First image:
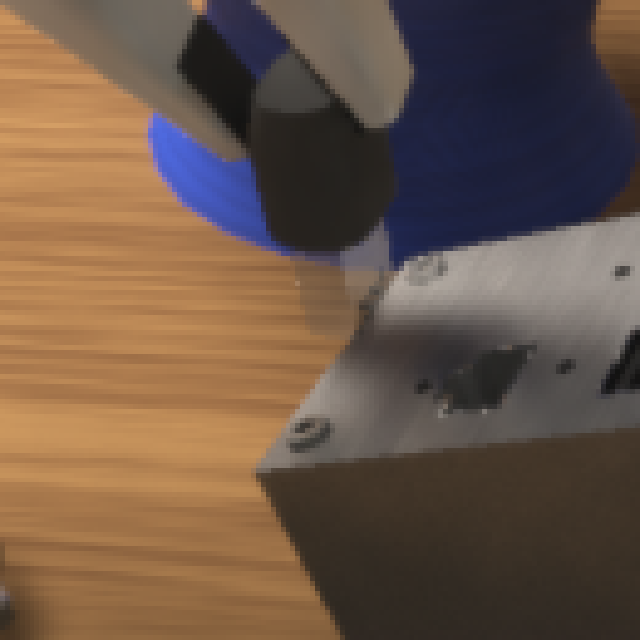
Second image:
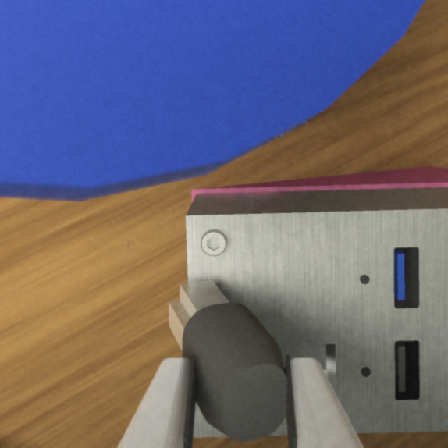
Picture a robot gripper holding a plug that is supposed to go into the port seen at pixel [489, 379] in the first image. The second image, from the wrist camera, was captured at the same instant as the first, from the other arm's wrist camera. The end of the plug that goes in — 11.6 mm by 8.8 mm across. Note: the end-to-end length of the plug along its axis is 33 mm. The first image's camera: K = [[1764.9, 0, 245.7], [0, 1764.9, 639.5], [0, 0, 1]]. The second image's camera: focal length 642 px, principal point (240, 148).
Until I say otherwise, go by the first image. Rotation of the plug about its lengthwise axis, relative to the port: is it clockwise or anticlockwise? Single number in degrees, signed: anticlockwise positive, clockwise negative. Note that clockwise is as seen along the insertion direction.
-2

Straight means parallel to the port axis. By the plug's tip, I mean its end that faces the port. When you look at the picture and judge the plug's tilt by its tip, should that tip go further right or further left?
The tip should go further right.

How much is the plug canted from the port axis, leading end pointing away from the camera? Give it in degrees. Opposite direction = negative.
18

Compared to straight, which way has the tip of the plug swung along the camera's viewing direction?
Away from the camera

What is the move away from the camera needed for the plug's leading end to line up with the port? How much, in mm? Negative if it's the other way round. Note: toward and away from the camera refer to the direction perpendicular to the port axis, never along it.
-26.6
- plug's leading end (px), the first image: (351, 308)
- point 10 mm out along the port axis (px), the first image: (456, 303)
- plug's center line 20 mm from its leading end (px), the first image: (325, 176)
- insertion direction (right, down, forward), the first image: [0.43, 0.75, 0.51]
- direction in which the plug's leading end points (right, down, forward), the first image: [0.20, 0.62, 0.76]
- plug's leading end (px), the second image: (195, 309)
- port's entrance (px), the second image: (318, 372)
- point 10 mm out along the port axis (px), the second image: (325, 395)
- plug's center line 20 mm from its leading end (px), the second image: (227, 359)
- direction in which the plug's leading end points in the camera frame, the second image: [-0.34, -0.20, 0.92]
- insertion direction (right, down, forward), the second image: [0.00, -0.08, 1.00]
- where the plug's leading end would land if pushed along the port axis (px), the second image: (197, 303)
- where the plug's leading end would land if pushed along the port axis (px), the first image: (363, 333)

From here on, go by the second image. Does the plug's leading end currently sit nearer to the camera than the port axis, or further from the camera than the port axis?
nearer

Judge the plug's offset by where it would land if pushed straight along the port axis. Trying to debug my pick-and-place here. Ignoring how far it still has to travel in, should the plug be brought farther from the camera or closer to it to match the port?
Farther
